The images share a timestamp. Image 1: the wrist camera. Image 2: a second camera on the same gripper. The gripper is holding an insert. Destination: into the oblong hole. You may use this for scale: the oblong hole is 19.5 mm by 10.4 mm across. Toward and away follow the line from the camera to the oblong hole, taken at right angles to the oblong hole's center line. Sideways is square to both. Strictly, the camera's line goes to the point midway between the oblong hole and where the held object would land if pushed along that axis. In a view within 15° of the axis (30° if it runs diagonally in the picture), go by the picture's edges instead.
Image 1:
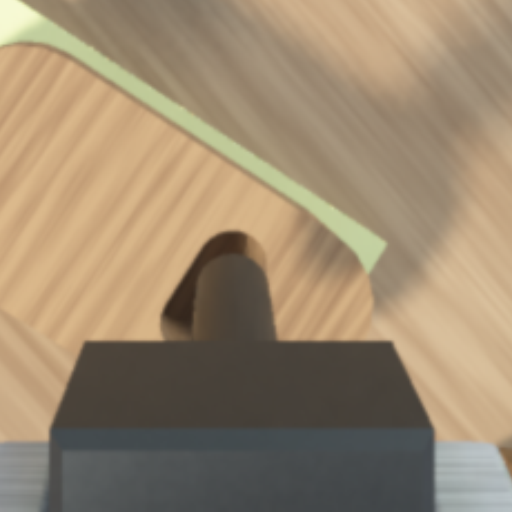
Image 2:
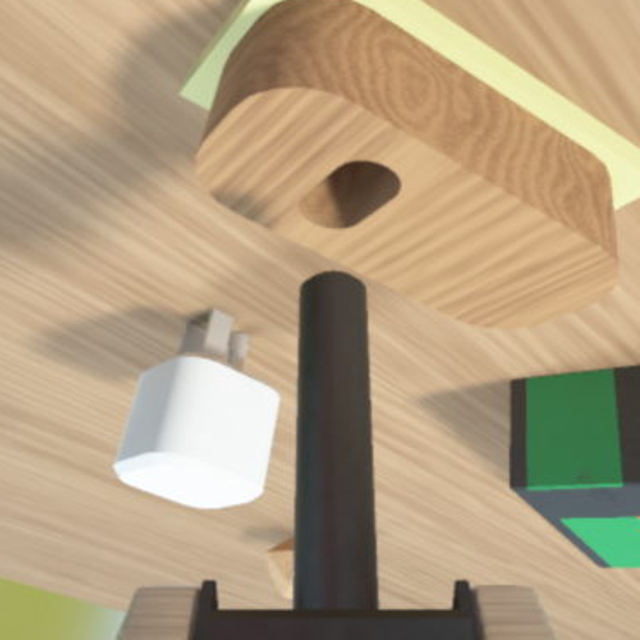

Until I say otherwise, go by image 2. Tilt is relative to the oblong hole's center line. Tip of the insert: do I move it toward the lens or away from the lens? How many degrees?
Toward the lens, 2°

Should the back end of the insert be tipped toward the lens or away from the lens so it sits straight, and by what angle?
Away from the lens, 2°

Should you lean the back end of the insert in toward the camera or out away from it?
away

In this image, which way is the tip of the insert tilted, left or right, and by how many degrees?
Left, 8 degrees

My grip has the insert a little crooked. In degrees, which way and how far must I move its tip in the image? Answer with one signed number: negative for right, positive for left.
-8°

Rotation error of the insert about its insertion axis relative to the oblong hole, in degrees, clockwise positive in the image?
-34

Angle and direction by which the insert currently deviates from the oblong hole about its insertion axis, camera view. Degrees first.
34° counterclockwise

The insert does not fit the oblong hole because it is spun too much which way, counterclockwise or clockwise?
counterclockwise

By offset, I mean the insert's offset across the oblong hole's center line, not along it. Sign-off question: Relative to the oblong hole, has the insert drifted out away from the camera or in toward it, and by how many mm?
Out away from the camera, 1.2 mm
